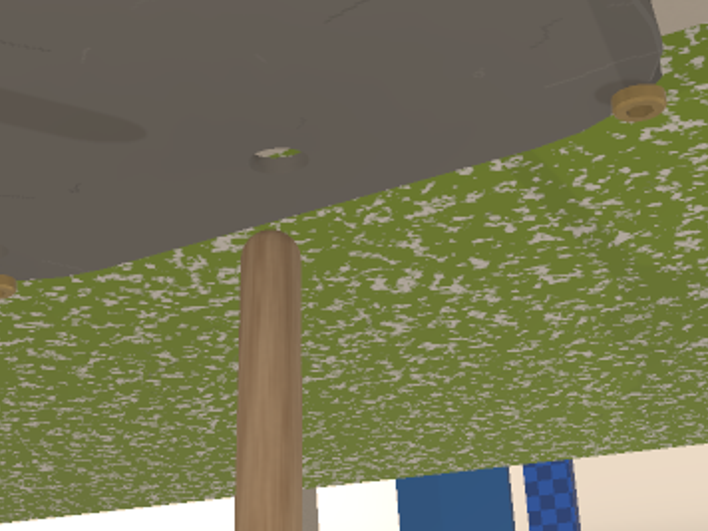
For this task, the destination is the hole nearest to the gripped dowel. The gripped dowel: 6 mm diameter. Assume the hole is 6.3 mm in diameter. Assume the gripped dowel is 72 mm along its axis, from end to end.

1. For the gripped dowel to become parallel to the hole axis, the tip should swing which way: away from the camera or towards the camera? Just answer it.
Towards
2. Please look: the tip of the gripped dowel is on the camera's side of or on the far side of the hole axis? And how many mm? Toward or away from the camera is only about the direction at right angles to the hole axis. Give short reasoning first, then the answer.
Tip at [271, 236], hole at [278, 161]
Gap along the axis ≈ 8.1 mm
Pushed straight in, it lands at [266, 161]
Its miss has a component of 1.0 px towards the camera
Scale that way ≈ 4.06 px/mm
Offset = 1.0 / 4.06 = 0.2 mm
Answer: 0.2 mm to the camera's side
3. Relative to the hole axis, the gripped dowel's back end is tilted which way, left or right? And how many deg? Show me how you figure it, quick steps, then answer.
Tip at [271, 236]
20 mm back along its center line: [269, 408]
If it were straight, that would be at [283, 430]
The difference has a component of 11.7 px left
At about 10.59 px/mm, that's 11.7 / 10.59 = 1.1 mm
Its back end leans asin(1.1 / 20) = 3° that way, so its tip points right
Answer: 3° left
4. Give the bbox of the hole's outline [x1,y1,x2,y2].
[247, 148, 309, 173]
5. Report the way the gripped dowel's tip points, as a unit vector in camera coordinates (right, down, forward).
[-0.01, -0.85, 0.53]
